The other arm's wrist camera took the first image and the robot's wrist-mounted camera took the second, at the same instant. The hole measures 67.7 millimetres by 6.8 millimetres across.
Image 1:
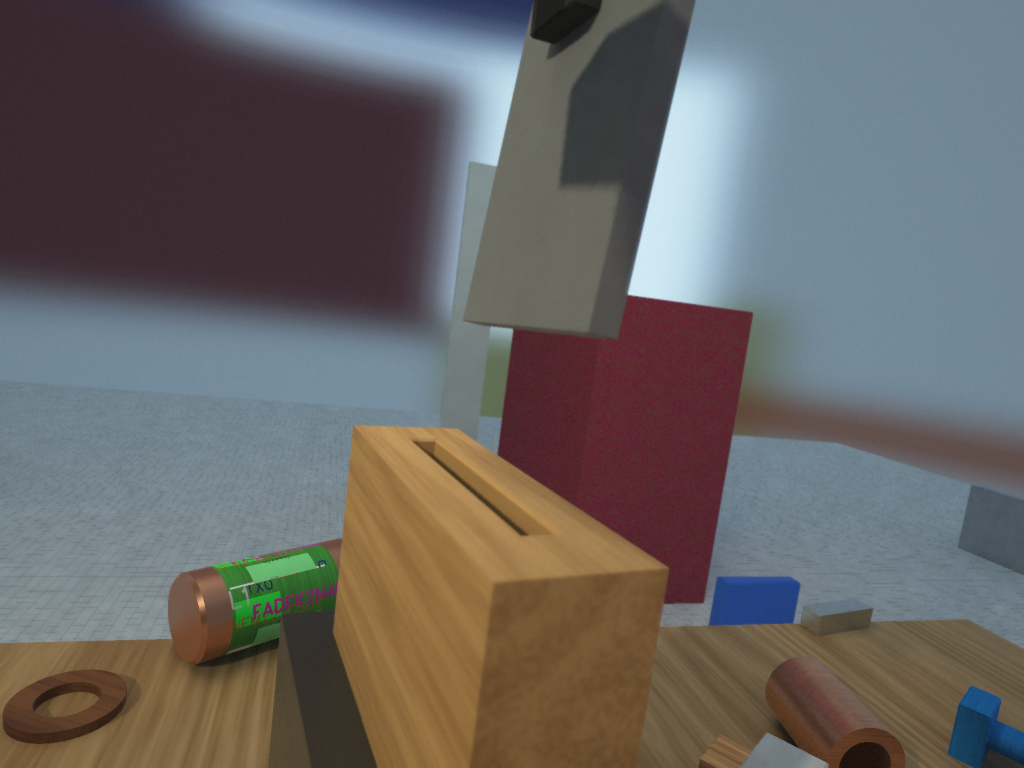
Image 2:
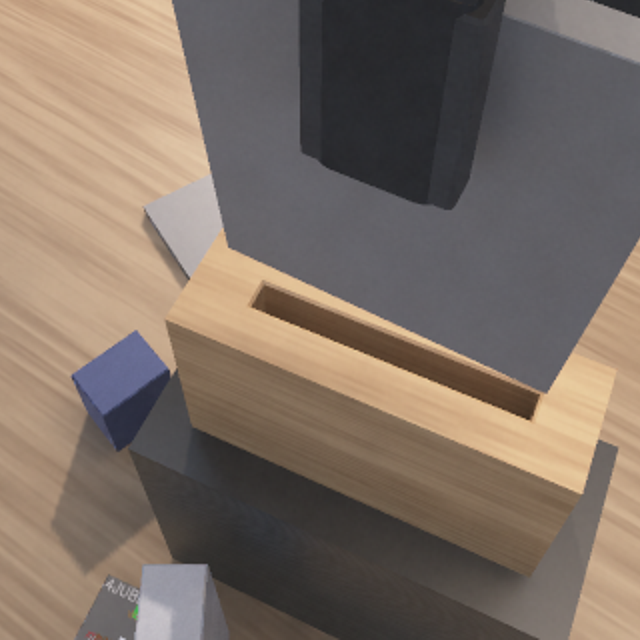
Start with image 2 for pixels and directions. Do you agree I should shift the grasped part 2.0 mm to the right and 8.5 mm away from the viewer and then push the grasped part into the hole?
Not yet. Tilt the grasped part's top 7.2° away from the viewer, pivoting on its leading end. Turn it 2.5° anticlockwise, as seen from its top. Then make that move, and guide it straight in.

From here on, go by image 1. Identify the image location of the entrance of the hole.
(469, 475)

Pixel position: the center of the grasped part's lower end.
(523, 328)

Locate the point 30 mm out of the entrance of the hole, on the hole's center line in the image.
(485, 339)

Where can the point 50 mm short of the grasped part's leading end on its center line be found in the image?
(574, 101)

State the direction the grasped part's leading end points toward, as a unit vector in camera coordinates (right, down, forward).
[-0.22, 0.97, 0.04]

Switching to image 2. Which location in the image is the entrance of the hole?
(391, 348)

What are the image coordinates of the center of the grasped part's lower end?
(386, 305)

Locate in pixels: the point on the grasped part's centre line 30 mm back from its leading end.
(394, 233)

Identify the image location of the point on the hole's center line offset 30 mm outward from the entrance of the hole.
(400, 277)

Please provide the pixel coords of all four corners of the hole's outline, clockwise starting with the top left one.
(263, 282), (540, 393), (532, 420), (250, 305)

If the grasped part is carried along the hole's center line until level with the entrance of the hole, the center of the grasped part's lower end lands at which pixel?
(378, 381)

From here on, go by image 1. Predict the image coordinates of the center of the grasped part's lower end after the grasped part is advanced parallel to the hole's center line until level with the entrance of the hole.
(504, 475)

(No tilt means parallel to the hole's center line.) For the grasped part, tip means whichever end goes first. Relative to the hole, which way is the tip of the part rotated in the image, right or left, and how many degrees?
Left, 5.5 degrees
